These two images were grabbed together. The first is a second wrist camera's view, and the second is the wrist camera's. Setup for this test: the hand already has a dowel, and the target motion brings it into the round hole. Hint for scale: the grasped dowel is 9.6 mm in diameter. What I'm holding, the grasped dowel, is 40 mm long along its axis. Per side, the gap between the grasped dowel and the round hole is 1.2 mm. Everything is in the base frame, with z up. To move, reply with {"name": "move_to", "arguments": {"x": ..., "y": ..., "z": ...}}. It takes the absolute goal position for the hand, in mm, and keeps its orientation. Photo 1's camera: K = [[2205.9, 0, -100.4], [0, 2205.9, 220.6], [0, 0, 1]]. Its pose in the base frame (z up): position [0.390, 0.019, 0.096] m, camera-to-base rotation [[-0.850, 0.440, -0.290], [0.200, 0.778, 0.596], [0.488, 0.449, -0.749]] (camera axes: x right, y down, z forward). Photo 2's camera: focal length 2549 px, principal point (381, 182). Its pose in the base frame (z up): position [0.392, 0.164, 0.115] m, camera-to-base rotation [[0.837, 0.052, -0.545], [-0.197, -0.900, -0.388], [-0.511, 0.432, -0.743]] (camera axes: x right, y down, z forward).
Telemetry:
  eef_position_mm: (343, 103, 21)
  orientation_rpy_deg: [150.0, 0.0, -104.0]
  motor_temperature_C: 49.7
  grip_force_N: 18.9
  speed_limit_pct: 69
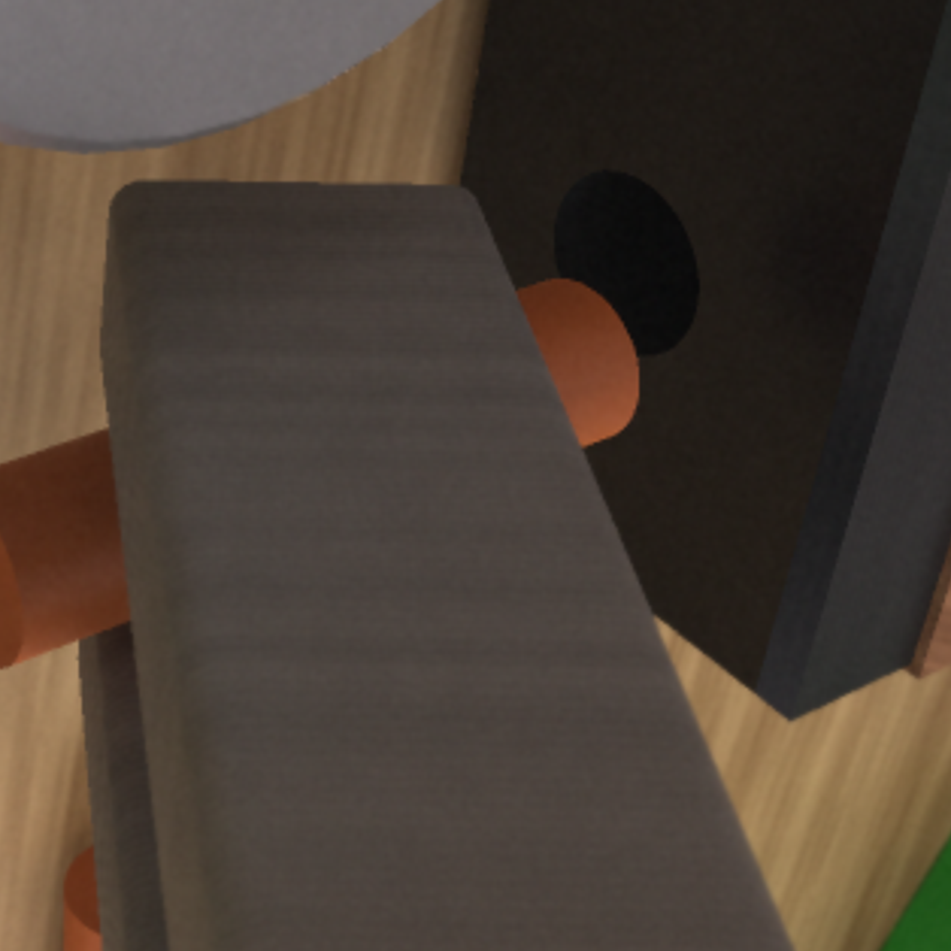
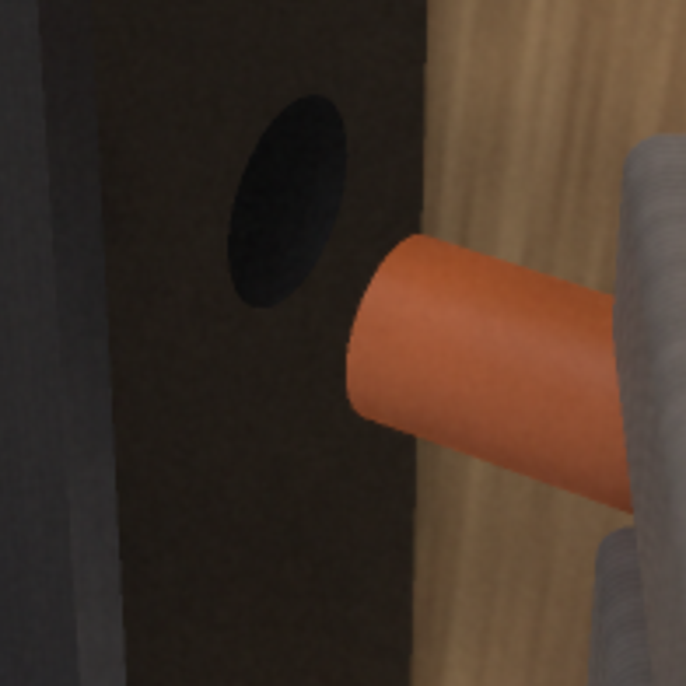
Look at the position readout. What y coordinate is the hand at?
103
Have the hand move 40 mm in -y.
{"name": "move_to", "arguments": {"x": 343, "y": 63, "z": 21}}
